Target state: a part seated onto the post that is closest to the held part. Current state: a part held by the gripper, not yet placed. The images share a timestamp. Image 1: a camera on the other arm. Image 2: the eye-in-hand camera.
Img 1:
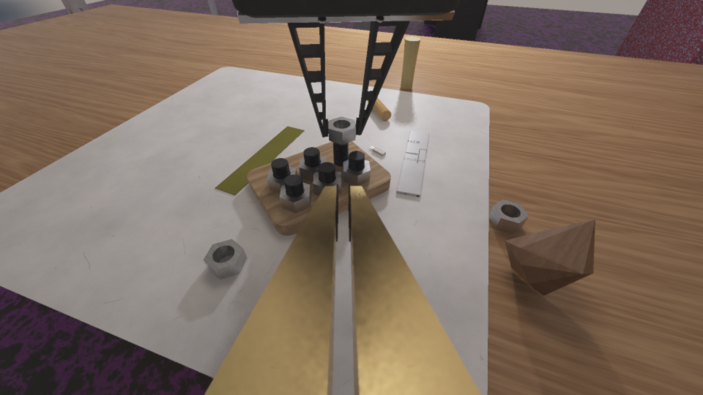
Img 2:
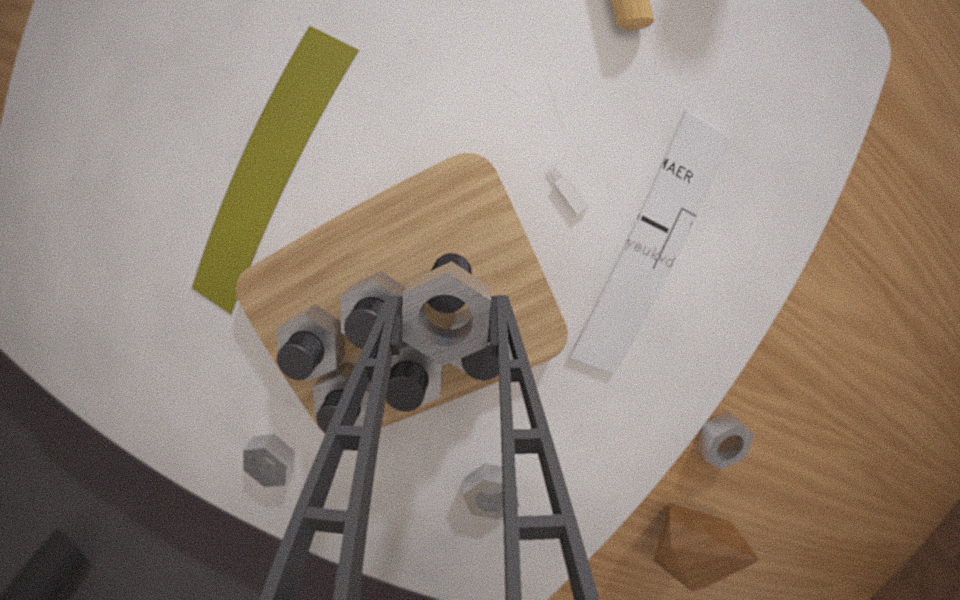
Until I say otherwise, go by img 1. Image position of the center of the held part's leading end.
(342, 136)
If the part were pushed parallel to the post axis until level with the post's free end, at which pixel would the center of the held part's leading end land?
(342, 142)
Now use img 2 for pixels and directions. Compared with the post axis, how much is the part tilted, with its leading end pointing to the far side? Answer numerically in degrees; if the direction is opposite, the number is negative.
0.0
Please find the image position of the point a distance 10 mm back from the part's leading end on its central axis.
(446, 316)
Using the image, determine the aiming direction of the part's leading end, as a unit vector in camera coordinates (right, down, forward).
[0.01, -0.32, 0.95]
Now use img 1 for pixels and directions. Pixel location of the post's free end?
(340, 141)
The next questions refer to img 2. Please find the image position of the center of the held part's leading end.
(448, 305)
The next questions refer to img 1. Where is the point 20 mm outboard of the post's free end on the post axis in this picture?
(340, 123)
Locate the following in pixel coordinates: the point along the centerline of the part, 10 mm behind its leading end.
(341, 127)
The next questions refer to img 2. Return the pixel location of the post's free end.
(446, 292)
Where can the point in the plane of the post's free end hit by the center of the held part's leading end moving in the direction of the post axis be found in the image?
(450, 299)
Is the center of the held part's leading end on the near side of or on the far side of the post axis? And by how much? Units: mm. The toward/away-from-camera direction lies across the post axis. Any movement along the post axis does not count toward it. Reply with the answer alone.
far side, 2 mm
